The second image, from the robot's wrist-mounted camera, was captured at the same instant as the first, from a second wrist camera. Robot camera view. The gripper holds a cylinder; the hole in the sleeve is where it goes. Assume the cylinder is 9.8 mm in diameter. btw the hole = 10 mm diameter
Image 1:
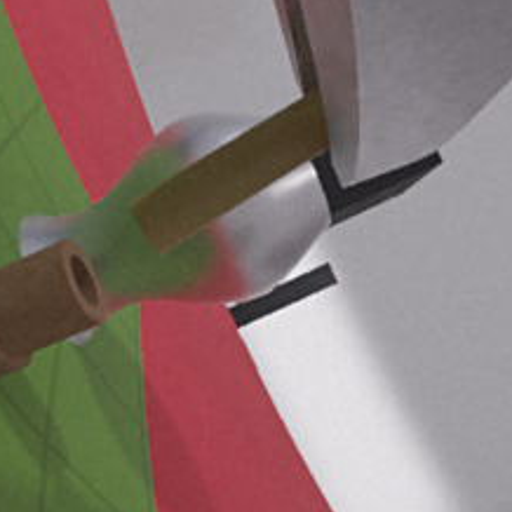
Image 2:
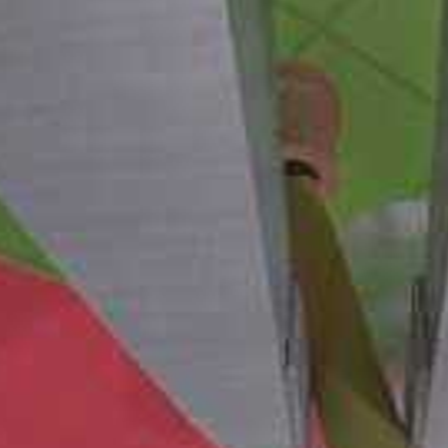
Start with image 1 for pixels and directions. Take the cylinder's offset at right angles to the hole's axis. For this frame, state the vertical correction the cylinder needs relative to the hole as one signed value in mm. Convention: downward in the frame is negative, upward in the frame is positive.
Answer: -3.8 mm
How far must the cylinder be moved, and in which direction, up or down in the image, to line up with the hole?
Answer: 3.8 mm down
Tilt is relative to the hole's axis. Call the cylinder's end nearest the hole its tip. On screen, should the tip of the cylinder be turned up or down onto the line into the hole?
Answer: up
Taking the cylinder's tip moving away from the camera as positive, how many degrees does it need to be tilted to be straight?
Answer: 5°
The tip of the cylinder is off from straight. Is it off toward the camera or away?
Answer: toward
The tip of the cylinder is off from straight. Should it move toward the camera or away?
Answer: away
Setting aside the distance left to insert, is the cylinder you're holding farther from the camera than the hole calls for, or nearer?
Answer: Nearer
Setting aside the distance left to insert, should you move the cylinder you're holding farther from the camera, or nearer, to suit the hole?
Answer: Farther
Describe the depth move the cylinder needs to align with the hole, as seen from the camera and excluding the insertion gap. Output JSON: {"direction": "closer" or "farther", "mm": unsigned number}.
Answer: {"direction": "farther", "mm": 7.9}
